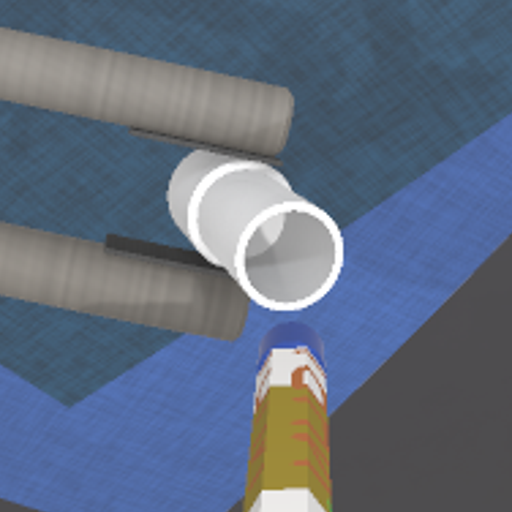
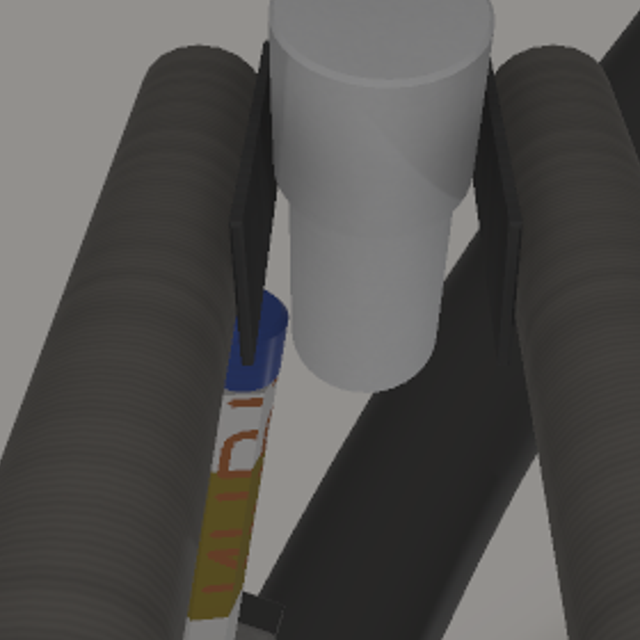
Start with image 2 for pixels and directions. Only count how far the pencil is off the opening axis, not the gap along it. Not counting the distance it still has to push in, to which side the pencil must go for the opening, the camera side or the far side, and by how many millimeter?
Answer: To the camera side, 4.0 mm.
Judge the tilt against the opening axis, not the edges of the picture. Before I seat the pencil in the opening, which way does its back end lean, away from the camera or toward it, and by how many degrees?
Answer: Toward the camera, by 16.0 degrees.
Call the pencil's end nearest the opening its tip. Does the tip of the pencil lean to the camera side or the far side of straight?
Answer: It leans to the far side, by 16.0°.
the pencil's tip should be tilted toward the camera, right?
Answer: yes
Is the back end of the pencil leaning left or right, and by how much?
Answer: Left, 8.2°
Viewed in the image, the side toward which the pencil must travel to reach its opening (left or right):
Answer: Right
